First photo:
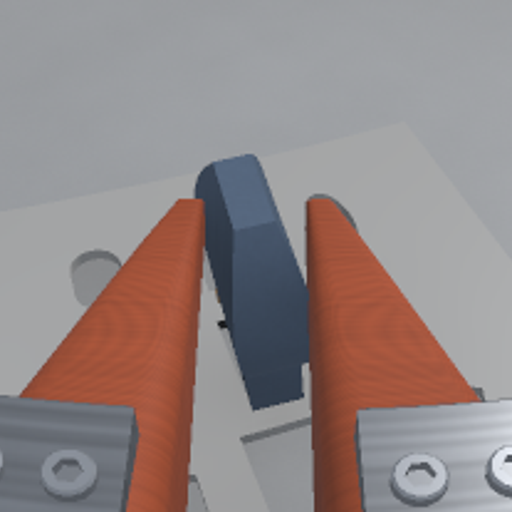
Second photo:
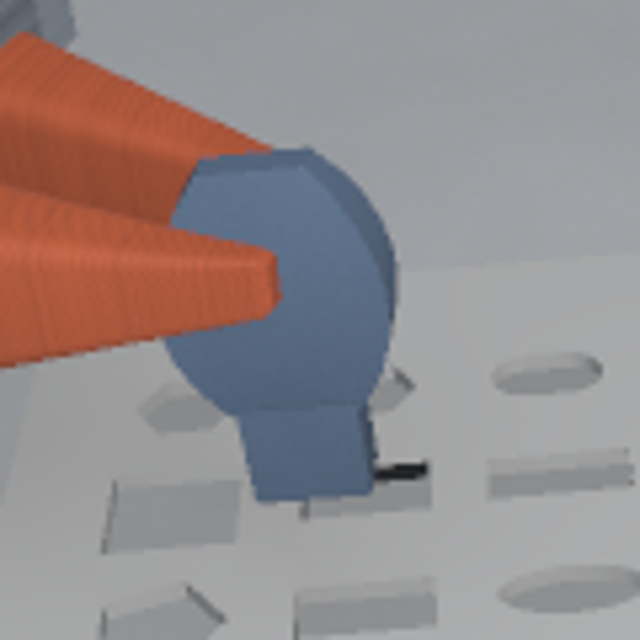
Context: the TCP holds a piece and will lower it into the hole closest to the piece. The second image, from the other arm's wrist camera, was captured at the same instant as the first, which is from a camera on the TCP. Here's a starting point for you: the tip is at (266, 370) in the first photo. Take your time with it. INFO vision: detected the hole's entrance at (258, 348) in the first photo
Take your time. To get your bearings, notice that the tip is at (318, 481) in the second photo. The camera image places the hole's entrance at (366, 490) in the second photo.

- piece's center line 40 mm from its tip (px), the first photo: (244, 206)
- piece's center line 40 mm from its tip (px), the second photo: (256, 186)
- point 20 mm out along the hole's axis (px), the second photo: (347, 354)
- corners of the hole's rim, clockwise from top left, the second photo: (304, 473), (429, 461), (431, 508), (301, 519)
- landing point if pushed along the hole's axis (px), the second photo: (320, 492)
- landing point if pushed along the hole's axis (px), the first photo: (267, 375)
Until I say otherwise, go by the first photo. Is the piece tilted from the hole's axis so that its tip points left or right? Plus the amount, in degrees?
right, 3 deg
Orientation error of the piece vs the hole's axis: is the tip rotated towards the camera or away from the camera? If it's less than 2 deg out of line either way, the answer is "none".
away
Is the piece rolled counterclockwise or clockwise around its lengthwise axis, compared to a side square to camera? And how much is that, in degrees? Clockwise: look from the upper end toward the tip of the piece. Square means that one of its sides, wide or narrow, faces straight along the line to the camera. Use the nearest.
counterclockwise, 8 deg
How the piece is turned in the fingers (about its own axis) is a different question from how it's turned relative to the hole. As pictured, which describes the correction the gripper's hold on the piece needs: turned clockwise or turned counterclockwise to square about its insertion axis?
It needs to be turned clockwise.
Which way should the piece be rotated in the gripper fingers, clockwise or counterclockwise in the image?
Clockwise
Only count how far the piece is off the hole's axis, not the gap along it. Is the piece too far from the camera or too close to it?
Too close to the camera, by 5.7 mm.
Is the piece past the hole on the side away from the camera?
No
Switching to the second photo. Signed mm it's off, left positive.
5.7 mm
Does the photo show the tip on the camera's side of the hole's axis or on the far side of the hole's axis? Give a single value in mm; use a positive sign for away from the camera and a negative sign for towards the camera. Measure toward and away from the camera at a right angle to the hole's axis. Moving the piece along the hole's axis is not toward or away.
1.1
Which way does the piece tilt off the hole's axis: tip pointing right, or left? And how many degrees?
right, 2 deg
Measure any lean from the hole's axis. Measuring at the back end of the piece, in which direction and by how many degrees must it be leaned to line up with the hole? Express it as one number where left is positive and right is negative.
-2°
